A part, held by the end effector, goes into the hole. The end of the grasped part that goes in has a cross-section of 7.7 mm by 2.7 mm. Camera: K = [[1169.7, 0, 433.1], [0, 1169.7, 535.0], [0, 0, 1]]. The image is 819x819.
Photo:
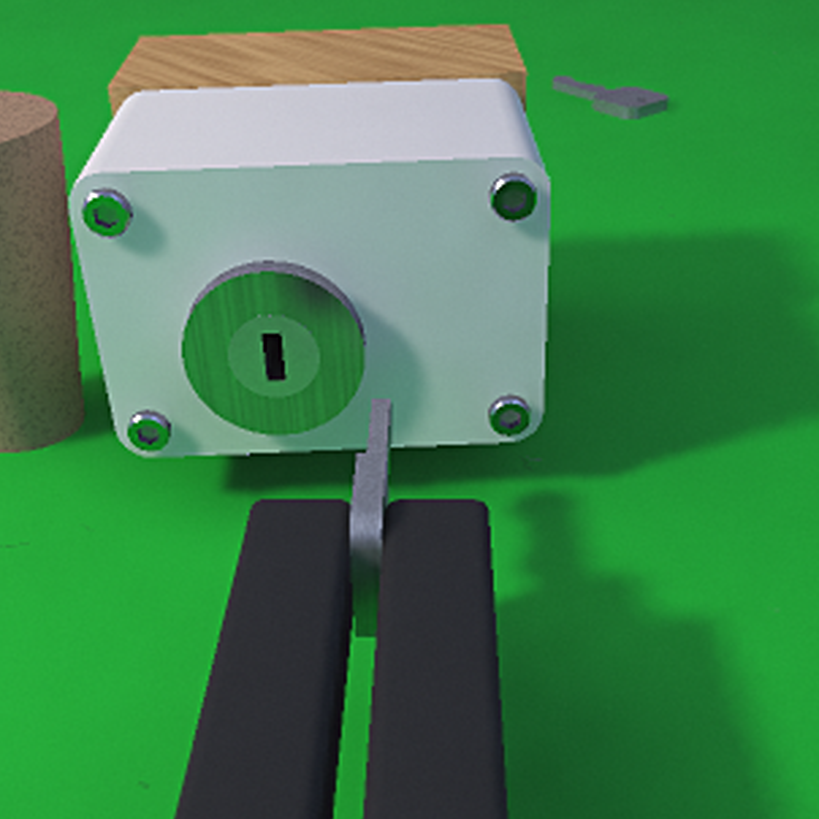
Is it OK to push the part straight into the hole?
No. Swing the part's tail end 3° right, pivoting on its tip. Move the part 17 mm left and 5 mm closer to the camera. Then guide it straight in.
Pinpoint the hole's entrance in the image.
(273, 357)
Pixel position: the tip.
(382, 412)
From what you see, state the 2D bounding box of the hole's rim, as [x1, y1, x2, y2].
[261, 332, 286, 380]
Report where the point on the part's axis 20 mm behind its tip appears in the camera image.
(376, 482)
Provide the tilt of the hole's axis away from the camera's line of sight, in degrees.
28
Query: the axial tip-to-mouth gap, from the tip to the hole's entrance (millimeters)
6
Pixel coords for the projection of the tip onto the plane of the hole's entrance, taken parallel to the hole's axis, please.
(382, 394)
